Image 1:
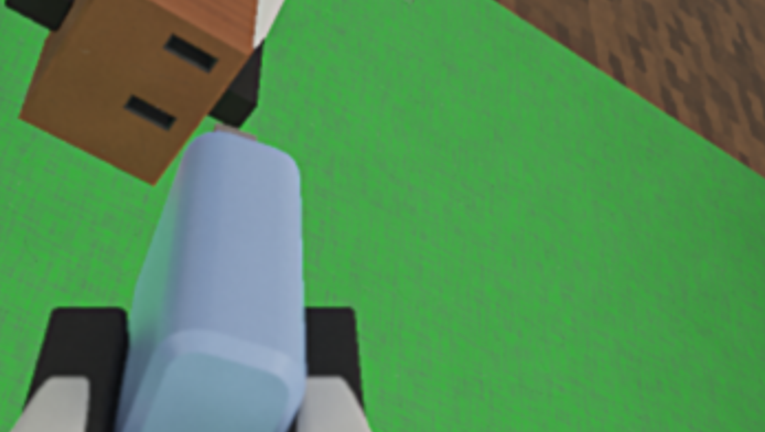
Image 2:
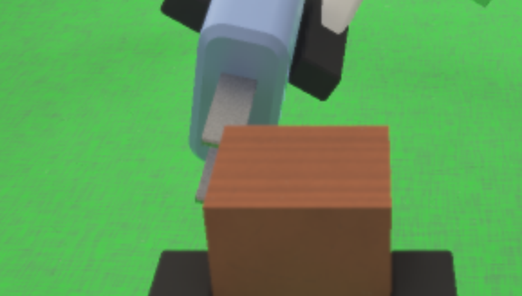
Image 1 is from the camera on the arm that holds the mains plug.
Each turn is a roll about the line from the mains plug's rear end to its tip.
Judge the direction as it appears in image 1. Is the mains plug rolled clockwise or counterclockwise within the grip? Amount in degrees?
Clockwise, 20 degrees
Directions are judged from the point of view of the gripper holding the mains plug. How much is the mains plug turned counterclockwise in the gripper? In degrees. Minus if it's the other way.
-20
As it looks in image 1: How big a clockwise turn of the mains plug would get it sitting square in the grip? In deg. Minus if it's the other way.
-20
